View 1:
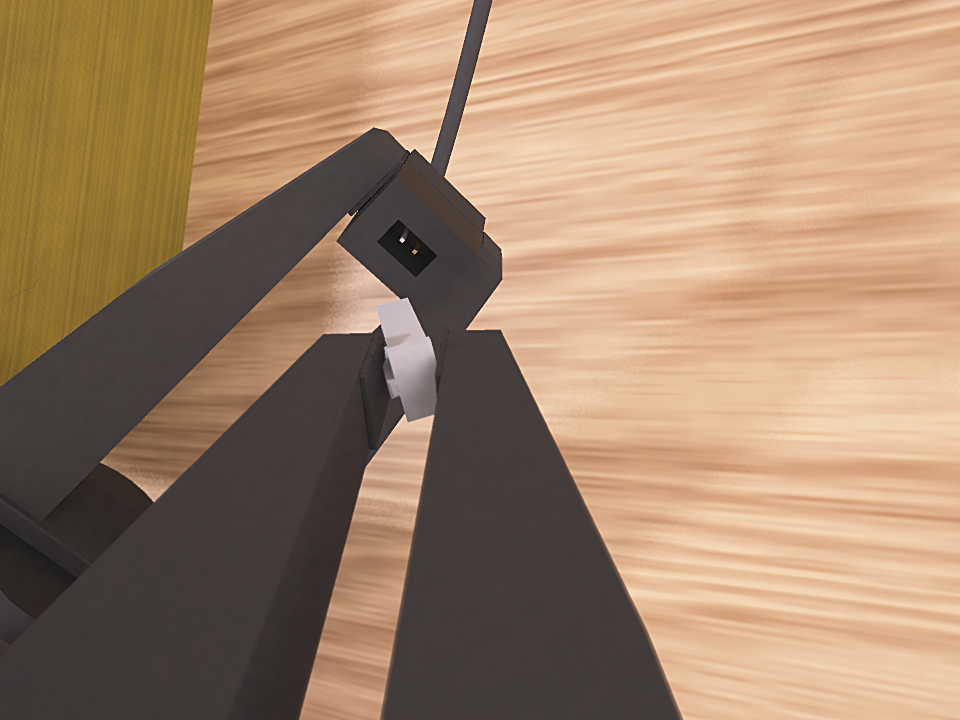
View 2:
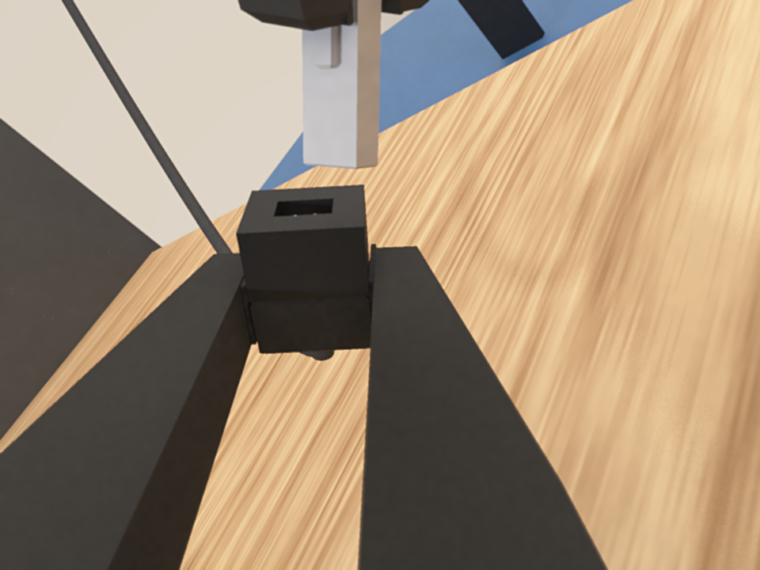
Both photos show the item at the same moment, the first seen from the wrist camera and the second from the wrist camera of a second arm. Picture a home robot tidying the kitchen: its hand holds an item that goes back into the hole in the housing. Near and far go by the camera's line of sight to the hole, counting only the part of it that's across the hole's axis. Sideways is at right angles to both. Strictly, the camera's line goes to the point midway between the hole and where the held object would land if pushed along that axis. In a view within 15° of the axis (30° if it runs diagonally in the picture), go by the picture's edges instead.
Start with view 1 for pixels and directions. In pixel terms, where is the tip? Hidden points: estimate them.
[398, 326]

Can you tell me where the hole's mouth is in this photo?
[407, 248]

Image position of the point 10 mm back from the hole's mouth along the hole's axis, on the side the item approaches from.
[398, 268]

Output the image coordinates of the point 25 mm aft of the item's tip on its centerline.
[415, 373]

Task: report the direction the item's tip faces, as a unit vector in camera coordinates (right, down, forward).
[-0.19, -0.31, 0.93]

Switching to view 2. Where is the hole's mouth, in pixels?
[304, 207]

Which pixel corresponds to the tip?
[340, 166]

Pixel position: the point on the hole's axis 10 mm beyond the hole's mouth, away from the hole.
[296, 147]

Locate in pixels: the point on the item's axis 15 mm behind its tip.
[341, 53]

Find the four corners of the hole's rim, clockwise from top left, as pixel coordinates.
[277, 201], [333, 198], [332, 213], [273, 216]

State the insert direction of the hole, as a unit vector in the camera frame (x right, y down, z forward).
[0.05, 0.84, 0.54]

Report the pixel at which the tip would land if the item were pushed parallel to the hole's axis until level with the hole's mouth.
[346, 227]

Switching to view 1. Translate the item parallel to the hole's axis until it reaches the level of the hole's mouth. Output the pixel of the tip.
[406, 304]

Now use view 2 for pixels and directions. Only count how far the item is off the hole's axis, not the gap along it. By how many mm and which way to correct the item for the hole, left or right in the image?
6.1 mm left

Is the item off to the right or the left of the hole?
It's off to the right.

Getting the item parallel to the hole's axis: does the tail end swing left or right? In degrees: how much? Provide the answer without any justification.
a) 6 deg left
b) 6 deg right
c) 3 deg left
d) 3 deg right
a

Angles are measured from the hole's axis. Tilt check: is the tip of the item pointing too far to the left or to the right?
left

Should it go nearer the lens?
No

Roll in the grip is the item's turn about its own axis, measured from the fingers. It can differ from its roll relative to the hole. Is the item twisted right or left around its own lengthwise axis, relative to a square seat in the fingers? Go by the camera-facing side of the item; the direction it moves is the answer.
Right

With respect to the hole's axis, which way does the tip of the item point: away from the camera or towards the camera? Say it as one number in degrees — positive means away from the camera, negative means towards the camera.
-16

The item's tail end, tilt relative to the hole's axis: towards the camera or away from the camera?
Away

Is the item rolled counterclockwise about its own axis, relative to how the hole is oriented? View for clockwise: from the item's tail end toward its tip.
No

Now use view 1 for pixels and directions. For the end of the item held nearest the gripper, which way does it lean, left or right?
right

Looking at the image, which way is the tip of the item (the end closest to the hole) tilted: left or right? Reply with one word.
left
